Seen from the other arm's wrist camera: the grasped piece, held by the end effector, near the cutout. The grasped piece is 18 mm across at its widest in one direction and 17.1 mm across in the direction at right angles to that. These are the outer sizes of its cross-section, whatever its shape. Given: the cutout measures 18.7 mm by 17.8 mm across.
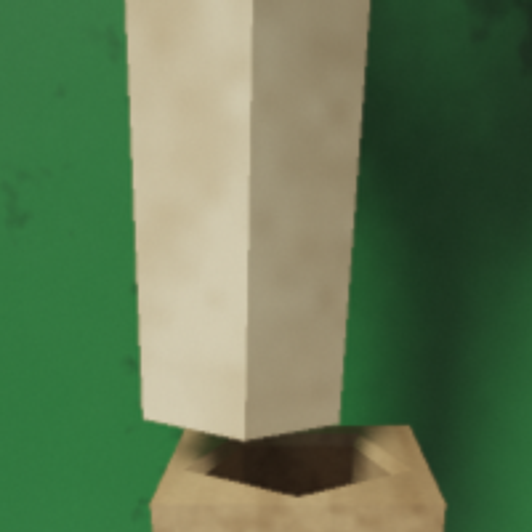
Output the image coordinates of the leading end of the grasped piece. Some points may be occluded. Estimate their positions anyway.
(241, 413)
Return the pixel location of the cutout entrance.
(297, 459)
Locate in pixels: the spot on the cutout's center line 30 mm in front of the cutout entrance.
(297, 81)
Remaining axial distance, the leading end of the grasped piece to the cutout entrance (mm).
4.0 mm
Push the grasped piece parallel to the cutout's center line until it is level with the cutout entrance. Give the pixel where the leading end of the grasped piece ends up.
(242, 454)
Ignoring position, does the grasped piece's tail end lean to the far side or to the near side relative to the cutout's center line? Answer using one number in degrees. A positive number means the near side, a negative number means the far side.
0
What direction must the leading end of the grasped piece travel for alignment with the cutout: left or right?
Right
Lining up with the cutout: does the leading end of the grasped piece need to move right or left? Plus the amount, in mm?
Right, 5.3 mm
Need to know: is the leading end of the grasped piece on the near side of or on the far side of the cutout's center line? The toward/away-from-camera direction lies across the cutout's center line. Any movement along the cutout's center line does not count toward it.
Far side
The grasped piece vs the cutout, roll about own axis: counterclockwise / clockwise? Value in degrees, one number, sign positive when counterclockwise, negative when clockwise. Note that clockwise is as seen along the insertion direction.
5
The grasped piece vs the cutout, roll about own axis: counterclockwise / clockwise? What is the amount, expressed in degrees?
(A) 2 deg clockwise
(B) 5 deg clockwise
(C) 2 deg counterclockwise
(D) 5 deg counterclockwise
D
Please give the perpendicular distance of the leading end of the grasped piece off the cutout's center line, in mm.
5.6 mm
